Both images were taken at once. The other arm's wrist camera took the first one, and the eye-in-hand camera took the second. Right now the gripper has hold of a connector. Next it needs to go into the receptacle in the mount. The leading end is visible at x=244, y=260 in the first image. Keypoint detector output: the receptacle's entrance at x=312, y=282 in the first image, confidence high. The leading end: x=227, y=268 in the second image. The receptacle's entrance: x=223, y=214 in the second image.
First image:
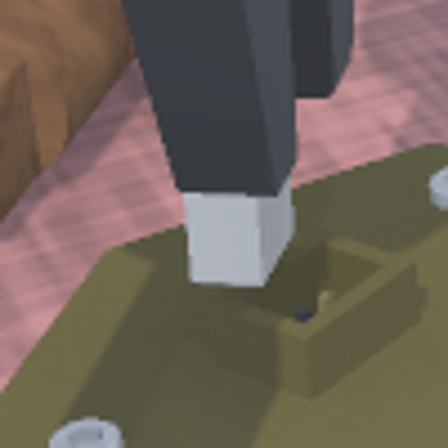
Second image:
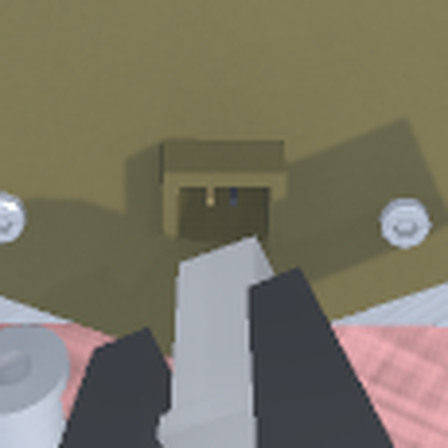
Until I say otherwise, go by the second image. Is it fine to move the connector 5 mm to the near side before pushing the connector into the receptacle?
Not yet. Swing the connector's rear end 3° right, pivoting on its leading end. Roll it 26° clockwise, as seen from its rear end. Then make that move, and push it straight in.

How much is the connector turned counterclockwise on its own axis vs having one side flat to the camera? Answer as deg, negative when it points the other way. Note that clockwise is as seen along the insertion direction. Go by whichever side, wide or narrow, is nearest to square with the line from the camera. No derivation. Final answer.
24
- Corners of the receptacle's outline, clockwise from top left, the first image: x=237, y=299, x=321, y=243, x=385, y=265, x=303, y=323
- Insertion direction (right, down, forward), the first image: [0.01, 0.89, 0.46]
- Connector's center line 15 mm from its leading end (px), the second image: x=225, y=413
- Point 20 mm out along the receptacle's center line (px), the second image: x=234, y=408
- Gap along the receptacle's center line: 0 mm
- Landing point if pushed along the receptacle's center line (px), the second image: x=227, y=265
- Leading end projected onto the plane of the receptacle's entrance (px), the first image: x=244, y=264
